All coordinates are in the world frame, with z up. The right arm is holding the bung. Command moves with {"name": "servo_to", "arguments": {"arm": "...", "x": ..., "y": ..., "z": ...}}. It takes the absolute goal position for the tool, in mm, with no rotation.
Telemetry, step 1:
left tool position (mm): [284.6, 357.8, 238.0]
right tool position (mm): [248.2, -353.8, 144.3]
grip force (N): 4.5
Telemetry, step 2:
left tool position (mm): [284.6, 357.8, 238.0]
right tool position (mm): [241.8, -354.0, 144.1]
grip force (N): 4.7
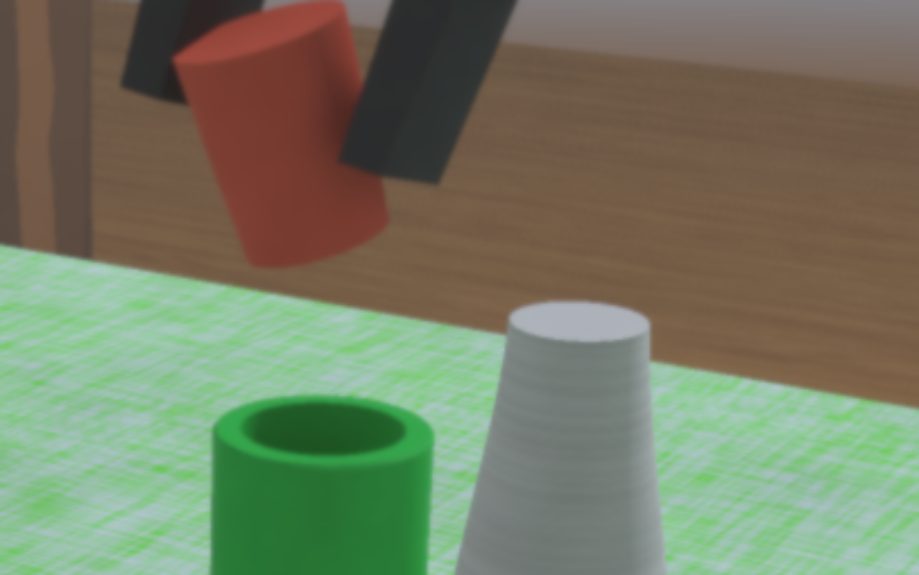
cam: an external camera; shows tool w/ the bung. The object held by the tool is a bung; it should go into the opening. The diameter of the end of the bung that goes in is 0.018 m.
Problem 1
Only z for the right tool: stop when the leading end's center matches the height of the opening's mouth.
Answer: {"name": "servo_to", "arguments": {"arm": "right", "x": 241.8, "y": -354.0, "z": 121.9}}
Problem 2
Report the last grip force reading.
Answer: 4.7 N
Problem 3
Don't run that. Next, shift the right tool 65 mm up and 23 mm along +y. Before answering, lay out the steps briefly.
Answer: Now at [241.8, -354.0, 144.1]
Move by [0.0, 23.0, 65.0]
x: 241.8 + 0.0 = 241.8
y: -354.0 + 23.0 = -331.0
z: 144.1 + 65.0 = 209.1
Answer: {"name": "servo_to", "arguments": {"arm": "right", "x": 241.8, "y": -331.0, "z": 209.1}}
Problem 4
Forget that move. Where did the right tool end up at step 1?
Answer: [248.2, -353.8, 144.3]
